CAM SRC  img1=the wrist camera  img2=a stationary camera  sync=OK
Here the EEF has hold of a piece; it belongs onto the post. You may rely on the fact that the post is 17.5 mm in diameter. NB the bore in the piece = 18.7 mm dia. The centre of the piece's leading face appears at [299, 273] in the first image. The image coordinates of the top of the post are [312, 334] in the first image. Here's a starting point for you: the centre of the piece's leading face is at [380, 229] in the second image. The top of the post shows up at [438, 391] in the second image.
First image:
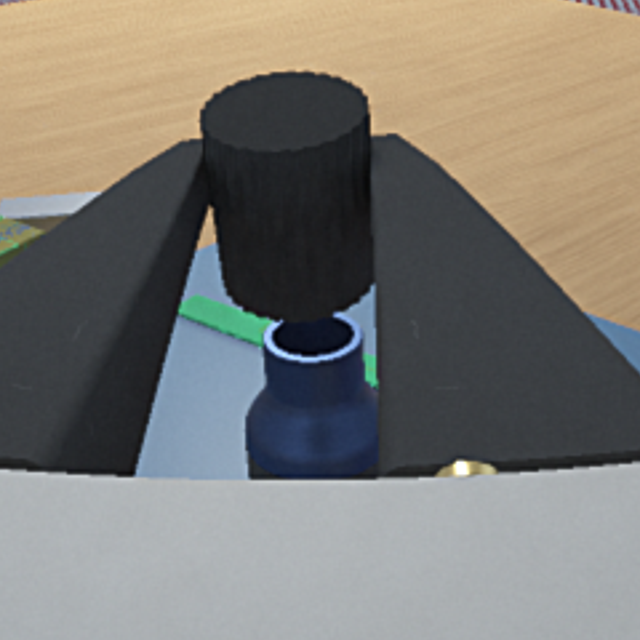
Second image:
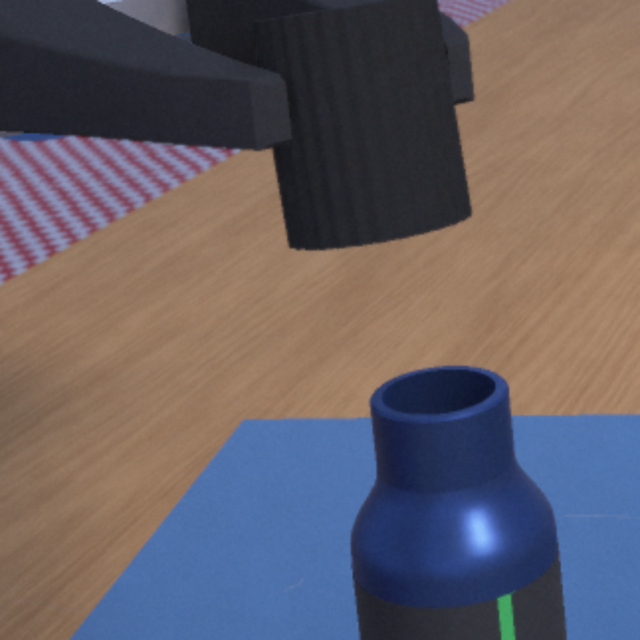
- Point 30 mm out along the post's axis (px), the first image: [304, 174]
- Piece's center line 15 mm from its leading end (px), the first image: [291, 191]
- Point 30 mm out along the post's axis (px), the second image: [415, 159]
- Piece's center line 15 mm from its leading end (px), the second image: [361, 114]
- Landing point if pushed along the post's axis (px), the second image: [395, 364]
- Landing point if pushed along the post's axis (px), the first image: [305, 373]
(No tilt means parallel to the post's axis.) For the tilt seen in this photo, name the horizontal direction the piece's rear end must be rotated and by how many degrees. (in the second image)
Right, 3°
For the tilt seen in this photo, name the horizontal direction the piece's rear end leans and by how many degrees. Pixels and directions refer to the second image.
Left, 3°
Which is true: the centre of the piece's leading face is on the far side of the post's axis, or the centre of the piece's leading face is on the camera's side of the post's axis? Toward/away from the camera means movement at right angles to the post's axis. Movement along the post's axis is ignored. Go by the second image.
Far side
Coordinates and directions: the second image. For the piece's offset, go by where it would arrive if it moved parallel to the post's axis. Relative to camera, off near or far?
Far
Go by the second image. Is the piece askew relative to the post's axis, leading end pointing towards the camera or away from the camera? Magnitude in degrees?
9° towards
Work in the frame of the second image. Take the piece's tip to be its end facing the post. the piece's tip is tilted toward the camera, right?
yes
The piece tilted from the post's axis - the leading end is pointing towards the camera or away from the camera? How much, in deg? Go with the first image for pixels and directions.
9° away
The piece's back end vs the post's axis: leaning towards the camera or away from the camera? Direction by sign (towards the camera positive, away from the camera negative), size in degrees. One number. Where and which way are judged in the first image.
9
